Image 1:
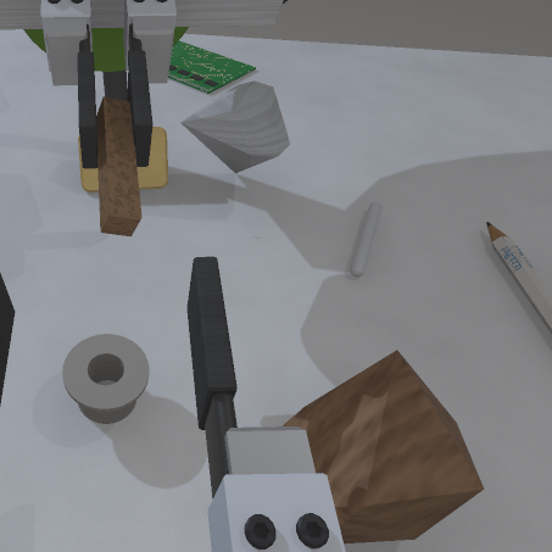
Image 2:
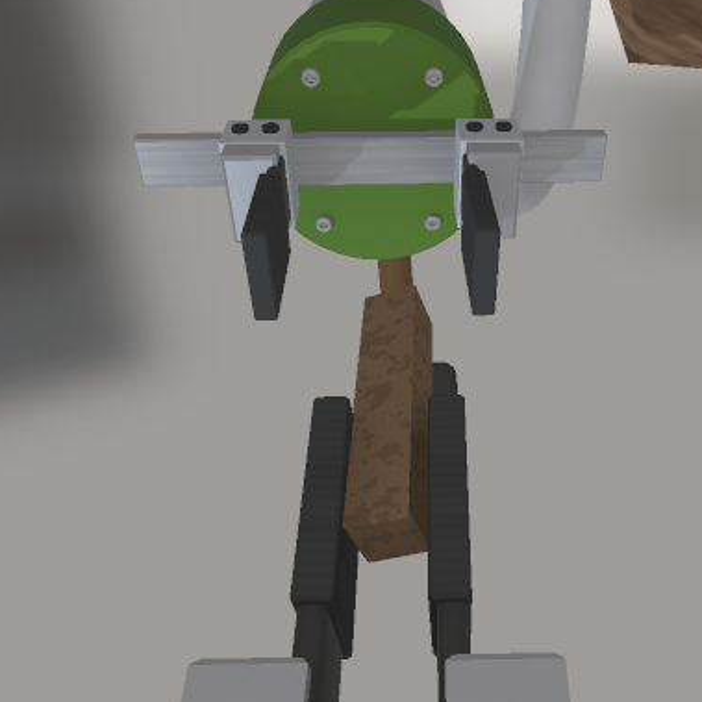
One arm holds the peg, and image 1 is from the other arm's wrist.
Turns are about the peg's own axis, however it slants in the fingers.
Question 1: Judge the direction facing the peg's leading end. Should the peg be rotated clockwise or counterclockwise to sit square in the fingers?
counterclockwise

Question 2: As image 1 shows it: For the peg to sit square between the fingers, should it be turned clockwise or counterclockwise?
counterclockwise

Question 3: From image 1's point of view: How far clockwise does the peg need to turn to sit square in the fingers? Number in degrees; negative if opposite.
-17
